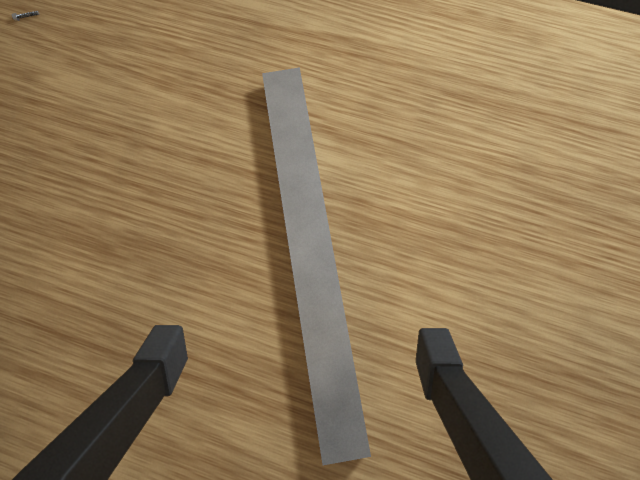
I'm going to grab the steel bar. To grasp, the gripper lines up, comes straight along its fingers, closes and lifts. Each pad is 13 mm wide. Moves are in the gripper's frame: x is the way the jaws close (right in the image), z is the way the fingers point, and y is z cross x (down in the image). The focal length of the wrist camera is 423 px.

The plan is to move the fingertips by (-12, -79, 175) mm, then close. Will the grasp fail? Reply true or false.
true

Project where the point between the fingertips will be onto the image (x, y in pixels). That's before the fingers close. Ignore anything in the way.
(297, 72)
